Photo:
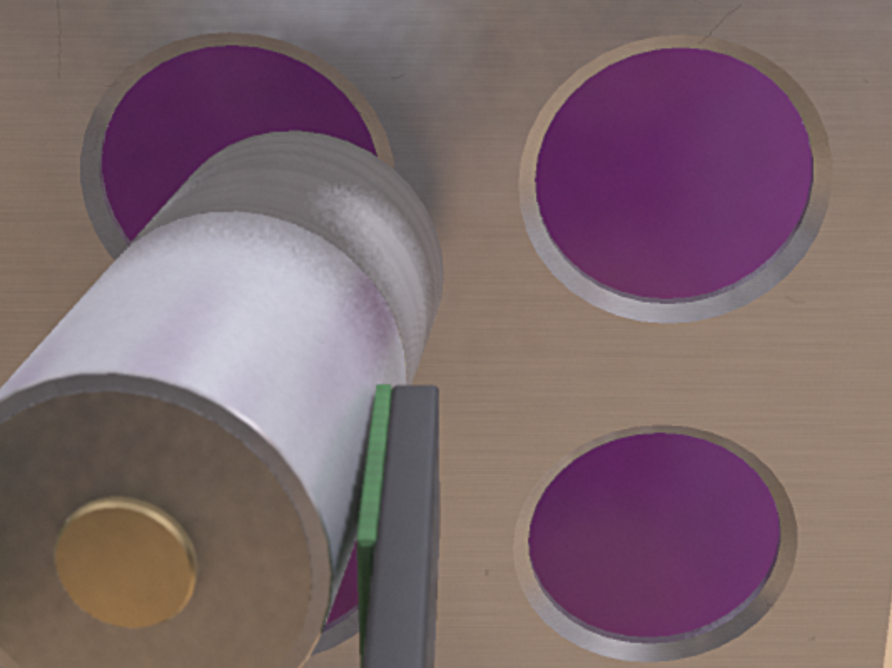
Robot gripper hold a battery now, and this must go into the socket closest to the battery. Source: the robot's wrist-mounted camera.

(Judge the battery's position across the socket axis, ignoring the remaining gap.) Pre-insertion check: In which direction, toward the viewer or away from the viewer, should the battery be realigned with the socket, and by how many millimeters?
Toward the viewer, 4 mm
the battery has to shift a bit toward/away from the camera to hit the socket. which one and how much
toward, 4 mm
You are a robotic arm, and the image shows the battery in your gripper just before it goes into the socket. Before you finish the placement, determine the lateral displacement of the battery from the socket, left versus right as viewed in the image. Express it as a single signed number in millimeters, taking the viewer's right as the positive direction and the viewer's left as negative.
+10 mm
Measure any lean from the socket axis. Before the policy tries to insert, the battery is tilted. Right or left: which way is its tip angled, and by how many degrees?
Right, 8 degrees
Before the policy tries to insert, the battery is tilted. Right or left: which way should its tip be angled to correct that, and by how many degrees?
Left, 8 degrees
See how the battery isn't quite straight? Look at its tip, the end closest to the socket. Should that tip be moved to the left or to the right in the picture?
Left
